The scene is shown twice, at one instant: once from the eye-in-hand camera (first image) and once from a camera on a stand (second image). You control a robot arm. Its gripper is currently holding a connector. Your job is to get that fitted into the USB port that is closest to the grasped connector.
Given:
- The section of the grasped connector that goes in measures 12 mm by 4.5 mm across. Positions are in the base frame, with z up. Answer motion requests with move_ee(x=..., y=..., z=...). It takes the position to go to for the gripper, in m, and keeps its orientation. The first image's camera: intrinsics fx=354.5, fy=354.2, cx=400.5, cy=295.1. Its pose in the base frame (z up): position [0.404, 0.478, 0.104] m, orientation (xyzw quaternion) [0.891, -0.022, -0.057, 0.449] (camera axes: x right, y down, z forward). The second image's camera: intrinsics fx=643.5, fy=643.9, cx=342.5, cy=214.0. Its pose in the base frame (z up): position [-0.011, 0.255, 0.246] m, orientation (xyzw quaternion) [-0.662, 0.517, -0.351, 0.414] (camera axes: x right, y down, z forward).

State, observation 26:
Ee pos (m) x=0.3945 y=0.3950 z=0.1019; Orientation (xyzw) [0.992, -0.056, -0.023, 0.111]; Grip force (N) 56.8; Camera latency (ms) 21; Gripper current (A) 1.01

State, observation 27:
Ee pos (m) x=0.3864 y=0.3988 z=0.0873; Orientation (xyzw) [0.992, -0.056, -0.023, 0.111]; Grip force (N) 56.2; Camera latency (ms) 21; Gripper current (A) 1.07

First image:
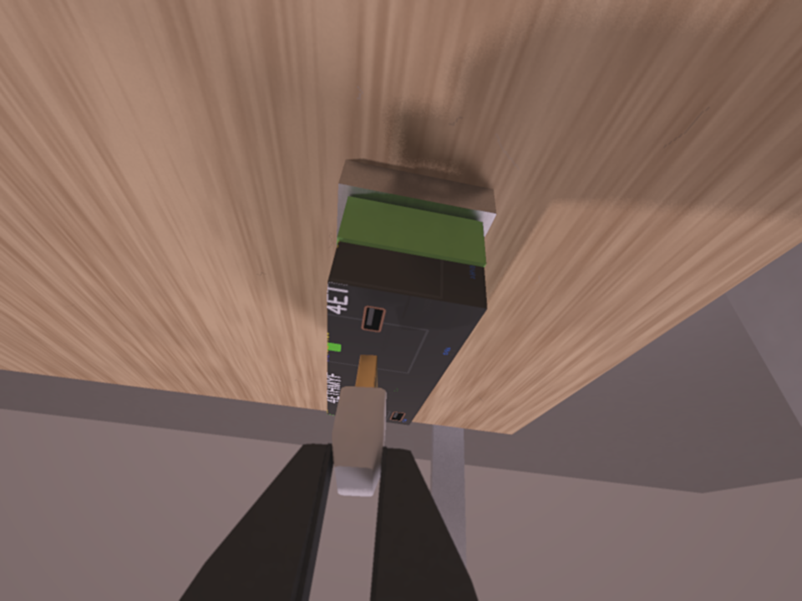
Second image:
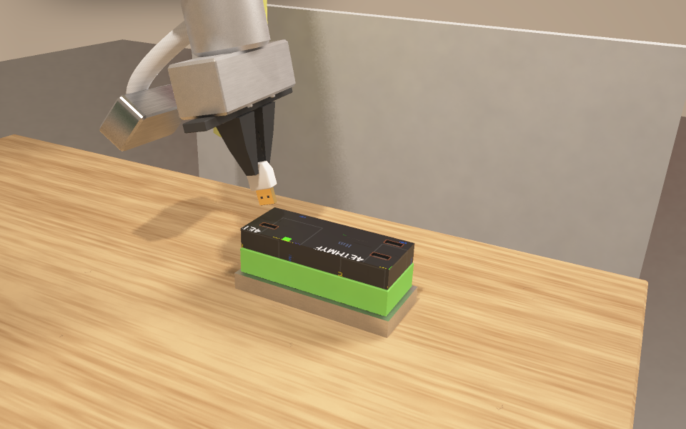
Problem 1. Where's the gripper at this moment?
x=0.3864 y=0.3988 z=0.0873
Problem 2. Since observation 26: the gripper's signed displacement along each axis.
x=-0.0081 y=0.0038 z=-0.0146
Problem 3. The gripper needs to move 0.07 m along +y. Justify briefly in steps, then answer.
Now at x=0.3864 y=0.3988 z=0.0873
Move by x=0.0000 y=0.0700 z=0.0000
x: 0.3864 + 0.0000 = 0.3864
y: 0.3988 + 0.0700 = 0.4688
z: 0.0873 + 0.0000 = 0.0873
=> move_ee(x=0.3864, y=0.4688, z=0.0873)
